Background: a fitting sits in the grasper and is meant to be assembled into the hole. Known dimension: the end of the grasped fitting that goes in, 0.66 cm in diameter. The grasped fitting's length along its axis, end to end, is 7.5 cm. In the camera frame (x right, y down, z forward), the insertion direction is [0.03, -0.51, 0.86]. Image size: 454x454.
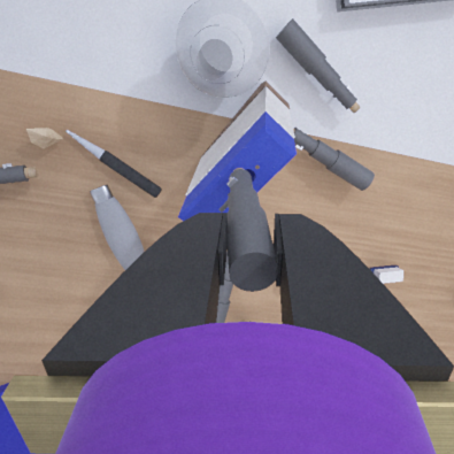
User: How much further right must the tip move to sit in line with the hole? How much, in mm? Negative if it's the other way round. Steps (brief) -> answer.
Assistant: Tip at (239, 173), hole at (248, 176)
Gap along the axis ≈ 1.3 mm
Pushed straight in, it lands at (239, 172)
Its miss has a component of 9.0 px left
Scale that way ≈ 2.11 px/mm
Offset = 9.0 / 2.11 = 4.3 mm
Answer: 4.3

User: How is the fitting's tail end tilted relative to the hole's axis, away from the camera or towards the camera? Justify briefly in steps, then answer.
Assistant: If it were straight, the fitting would be seen about 21° from end-on
It's seen about 25° from end-on
Its tail end leans 25 - 21 = 4° away from the camera, so its tip points towards the camera
Answer: away

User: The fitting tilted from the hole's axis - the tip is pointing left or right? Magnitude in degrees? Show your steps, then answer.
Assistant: Tip at (239, 173)
50 mm back along its center line: (247, 230)
If it were straight, that would be at (231, 223)
The difference has a component of 17.1 px right
At about 2.72 px/mm, that's 17.1 / 2.72 = 6.3 mm
Its tail end leans asin(6.3 / 50) = 7° that way, so its tip points left
Answer: left, 7 degrees
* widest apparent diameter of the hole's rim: 15 px
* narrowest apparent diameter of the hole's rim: 14 px
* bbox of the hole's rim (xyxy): [240, 169, 255, 183]
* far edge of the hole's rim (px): (247, 183)
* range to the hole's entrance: 19.8 cm
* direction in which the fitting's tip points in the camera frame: [-0.09, -0.56, 0.82]
